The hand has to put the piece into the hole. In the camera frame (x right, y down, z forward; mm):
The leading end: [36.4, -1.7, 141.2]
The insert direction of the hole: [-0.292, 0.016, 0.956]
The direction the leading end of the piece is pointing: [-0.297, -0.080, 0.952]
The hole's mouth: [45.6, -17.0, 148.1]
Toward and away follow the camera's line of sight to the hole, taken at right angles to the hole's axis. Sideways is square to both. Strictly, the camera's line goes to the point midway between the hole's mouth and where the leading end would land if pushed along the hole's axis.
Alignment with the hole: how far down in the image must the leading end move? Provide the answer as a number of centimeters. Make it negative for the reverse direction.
-1.4
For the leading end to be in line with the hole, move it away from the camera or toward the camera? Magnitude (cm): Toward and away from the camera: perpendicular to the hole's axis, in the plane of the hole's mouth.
Away, 1.3 cm
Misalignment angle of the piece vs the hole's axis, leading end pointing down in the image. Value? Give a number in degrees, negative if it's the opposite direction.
-5
